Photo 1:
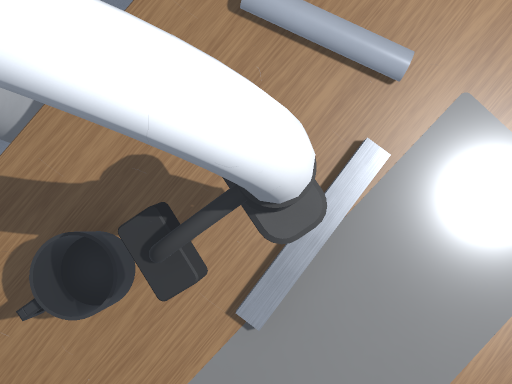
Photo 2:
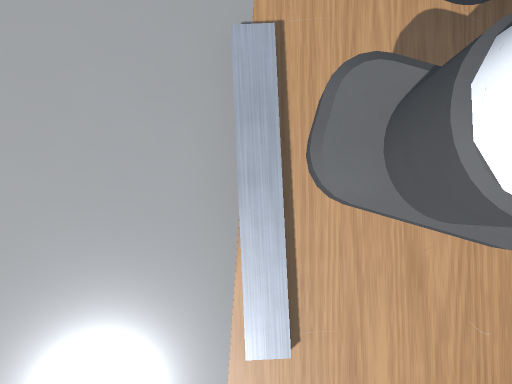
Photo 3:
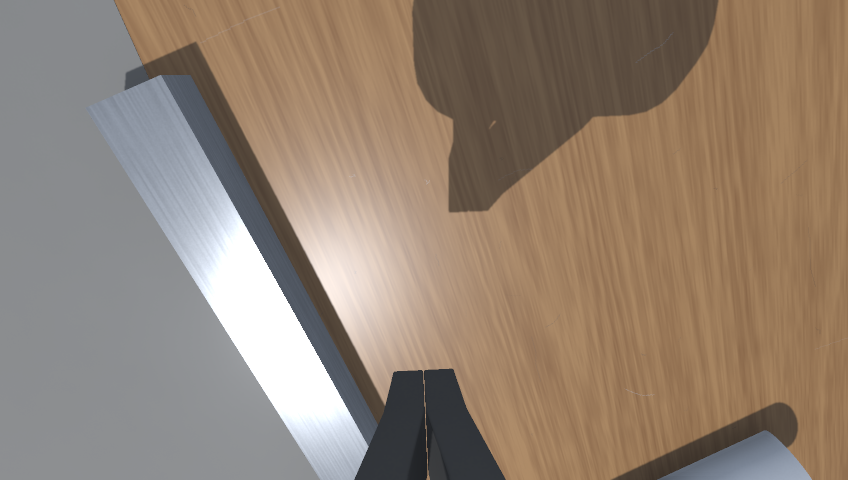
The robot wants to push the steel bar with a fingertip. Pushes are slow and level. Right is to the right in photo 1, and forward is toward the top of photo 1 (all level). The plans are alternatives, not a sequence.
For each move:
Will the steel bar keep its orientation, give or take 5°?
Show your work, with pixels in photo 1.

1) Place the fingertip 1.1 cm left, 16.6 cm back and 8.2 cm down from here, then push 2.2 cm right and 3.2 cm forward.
Center of mass: [312, 233]
Path: [252, 346] to [271, 317]
Looking along the push, its line passes 1.5 cm right of the center of mass.
The fingertip meets that side 70° from head-on, so it slides along it, and the force ends up near the center of mass.
Answer: Yes

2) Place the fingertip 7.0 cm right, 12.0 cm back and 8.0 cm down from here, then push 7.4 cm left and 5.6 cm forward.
Center of mass: [312, 233]
Path: [325, 304] to [258, 253]
Looking along the push, its line passes 5.4 cm left of the center of mass.
Pushing on the left turns it clockwise.
Answer: No

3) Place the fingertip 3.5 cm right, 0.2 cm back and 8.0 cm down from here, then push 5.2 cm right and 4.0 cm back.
Center of mass: [312, 233]
Path: [293, 197] to [340, 233]
Looking along the push, its line passes 1.9 cm left of the center of mass.
Pushing on the left turns it clockwise.
Answer: No

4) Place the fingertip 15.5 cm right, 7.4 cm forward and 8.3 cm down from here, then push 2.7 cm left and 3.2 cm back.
Center of mass: [312, 233]
Path: [398, 130] to [375, 158]
The line of the push goes through the center of mass.
That leaves almost no lever to turn it.
Answer: Yes

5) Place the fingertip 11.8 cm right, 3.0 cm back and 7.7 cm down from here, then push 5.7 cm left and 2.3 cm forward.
Center of mass: [312, 233]
Path: [368, 222] to [317, 201]
Looking along the push, its line passes 3.4 cm right of the center of mass.
Pushing on the right turns it counterclockwise.
Answer: No

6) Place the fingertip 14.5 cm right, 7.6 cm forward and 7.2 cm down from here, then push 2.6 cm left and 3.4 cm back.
Center of mass: [312, 233]
Path: [392, 126] to [369, 157]
The line of the push goes through the center of mass.
That leaves almost no lever to turn it.
Answer: Yes
